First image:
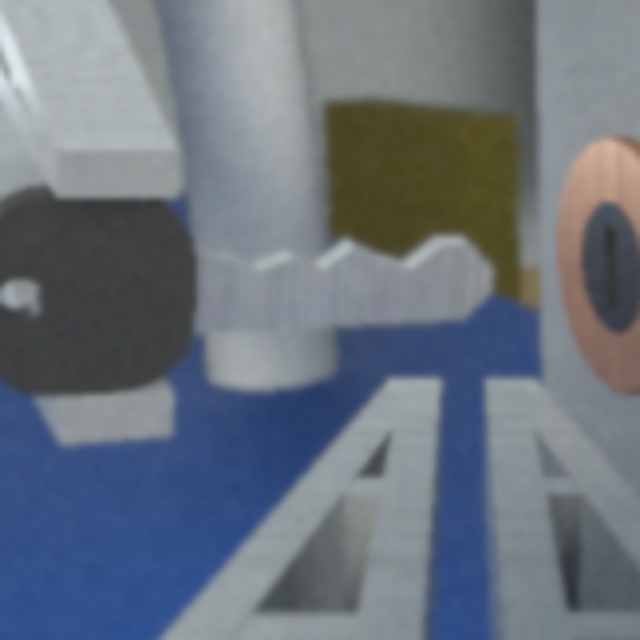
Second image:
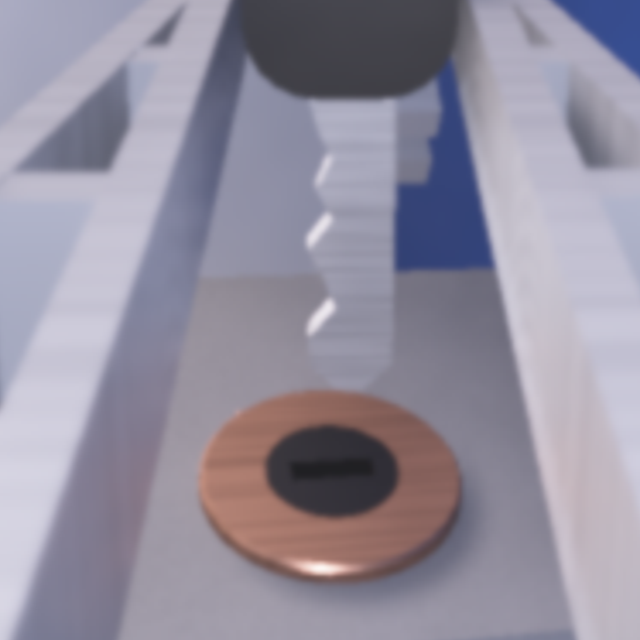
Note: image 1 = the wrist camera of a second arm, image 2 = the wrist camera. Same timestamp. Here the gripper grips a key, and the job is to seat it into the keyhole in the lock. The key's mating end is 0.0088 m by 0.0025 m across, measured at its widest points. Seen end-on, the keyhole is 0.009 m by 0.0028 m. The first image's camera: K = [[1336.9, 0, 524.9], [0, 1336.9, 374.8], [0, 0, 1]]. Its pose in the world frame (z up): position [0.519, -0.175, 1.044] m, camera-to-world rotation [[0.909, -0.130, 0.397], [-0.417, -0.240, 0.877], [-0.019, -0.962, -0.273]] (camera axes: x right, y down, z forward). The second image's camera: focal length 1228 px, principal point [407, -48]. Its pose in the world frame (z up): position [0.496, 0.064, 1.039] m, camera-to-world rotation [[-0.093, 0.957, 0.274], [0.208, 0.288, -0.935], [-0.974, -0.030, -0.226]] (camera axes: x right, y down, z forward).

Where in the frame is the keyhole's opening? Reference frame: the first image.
[611, 267]
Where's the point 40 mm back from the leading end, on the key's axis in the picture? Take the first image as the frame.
[108, 290]
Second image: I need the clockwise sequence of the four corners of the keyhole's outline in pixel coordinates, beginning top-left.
[289, 463], [370, 458], [374, 475], [292, 480]
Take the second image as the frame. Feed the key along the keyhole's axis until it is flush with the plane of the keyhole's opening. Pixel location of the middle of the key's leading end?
[339, 491]
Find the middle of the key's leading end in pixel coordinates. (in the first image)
[487, 276]
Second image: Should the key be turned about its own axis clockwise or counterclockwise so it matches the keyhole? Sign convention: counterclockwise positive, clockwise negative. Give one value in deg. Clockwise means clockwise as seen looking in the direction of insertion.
+10
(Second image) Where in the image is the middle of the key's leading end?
[349, 382]
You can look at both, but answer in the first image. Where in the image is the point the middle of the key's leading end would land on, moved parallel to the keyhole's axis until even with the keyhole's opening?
[597, 264]
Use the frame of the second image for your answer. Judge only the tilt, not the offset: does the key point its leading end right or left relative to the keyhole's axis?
Right
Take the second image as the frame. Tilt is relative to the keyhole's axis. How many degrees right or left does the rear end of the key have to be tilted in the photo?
5° right.
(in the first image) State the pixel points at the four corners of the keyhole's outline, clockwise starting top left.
[605, 225], [617, 229], [617, 310], [605, 305]
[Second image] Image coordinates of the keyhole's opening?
[332, 469]
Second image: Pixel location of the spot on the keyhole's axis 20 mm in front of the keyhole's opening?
[346, 308]
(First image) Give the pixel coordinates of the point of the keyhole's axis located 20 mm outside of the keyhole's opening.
[443, 286]
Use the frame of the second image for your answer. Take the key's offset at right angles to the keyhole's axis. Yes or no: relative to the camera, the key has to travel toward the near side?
No
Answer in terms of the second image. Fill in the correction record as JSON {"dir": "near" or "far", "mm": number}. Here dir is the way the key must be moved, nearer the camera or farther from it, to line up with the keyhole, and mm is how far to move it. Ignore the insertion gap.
{"dir": "far", "mm": 3.4}
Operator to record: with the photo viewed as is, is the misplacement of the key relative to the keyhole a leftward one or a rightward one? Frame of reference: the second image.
Rightward
